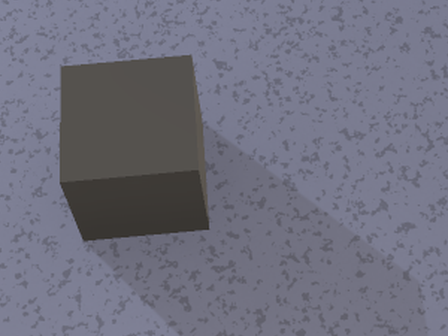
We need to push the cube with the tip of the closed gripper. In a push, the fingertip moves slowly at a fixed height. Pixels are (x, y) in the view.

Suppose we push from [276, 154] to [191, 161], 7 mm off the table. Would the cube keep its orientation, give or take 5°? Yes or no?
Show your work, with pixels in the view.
In the view, it goes mostly left.
The center of mass is at [136, 149]. Projected to the push's height, it's at [141, 166].
The push's line passes through the center of mass.
Pushing left, through the center of mass, slides it with almost no turn.
Answer: Yes
